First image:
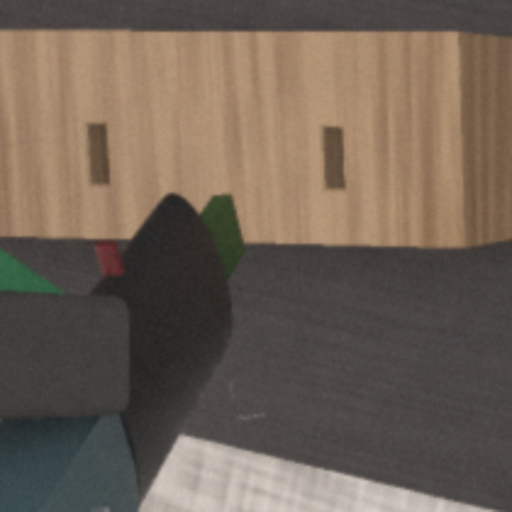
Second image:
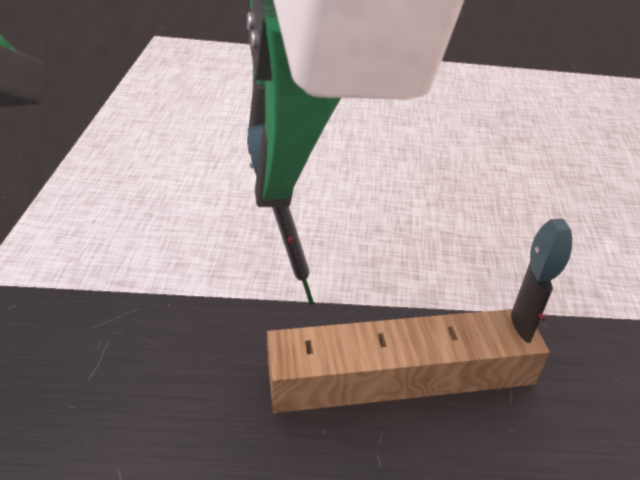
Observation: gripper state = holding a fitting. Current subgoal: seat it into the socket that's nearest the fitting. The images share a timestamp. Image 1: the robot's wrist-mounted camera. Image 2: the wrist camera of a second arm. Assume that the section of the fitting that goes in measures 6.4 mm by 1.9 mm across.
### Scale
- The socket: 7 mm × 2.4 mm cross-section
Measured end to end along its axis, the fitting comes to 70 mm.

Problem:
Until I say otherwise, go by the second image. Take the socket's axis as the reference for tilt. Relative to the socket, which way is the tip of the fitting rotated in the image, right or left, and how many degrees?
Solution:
Right, 18 degrees
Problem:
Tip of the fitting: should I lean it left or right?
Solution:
Left.
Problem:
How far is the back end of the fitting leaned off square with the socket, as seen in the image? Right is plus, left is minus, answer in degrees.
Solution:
-18°
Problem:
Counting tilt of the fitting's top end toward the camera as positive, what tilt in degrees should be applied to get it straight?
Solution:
17°
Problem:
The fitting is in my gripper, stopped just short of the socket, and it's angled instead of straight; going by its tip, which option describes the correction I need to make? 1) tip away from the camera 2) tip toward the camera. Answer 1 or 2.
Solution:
1
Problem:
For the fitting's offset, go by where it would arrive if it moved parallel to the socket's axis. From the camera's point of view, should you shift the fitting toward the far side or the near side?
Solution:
The near side
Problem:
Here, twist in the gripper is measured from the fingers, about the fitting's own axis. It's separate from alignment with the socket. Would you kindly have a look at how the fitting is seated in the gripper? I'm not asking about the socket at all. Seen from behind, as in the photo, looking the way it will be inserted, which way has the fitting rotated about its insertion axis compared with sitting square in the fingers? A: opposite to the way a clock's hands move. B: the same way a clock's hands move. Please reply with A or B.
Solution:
A
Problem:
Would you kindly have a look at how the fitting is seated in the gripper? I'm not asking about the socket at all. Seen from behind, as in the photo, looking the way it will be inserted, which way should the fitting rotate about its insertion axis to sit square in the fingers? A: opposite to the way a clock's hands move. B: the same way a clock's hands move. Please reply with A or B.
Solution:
B
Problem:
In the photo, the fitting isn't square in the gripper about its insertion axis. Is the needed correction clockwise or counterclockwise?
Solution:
Clockwise
